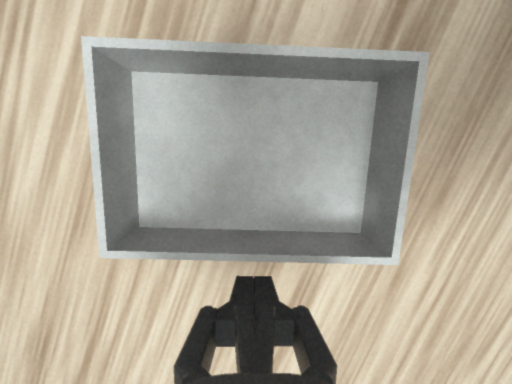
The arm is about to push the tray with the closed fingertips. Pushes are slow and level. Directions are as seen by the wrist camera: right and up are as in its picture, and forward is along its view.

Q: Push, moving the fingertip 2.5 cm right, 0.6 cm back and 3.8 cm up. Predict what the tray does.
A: It slides, and turns counterclockwise by about 15° (seen from above).

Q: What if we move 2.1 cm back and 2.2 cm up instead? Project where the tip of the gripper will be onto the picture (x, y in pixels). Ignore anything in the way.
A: (253, 257)

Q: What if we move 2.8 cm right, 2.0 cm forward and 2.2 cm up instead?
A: (297, 240)

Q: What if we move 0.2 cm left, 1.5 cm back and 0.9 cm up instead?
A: (250, 278)
